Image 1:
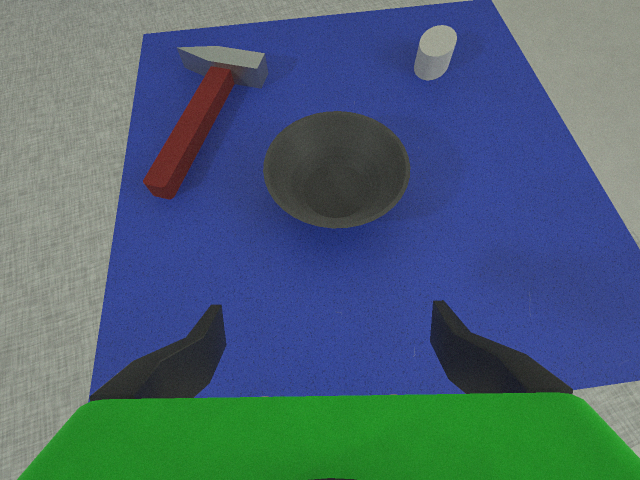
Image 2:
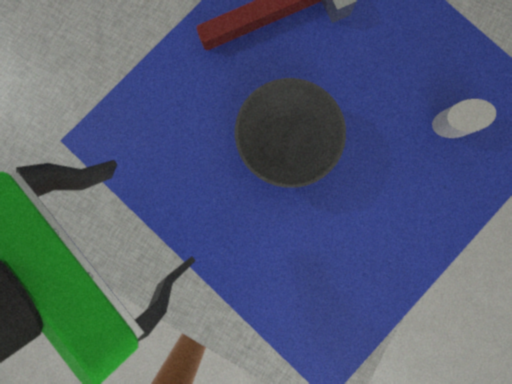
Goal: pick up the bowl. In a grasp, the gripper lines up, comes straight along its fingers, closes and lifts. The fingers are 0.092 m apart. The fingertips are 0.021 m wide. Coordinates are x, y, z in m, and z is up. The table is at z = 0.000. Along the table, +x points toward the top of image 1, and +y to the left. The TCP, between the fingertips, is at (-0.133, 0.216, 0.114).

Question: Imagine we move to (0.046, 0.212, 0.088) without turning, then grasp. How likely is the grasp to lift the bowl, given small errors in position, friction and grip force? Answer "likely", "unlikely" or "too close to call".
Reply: unlikely
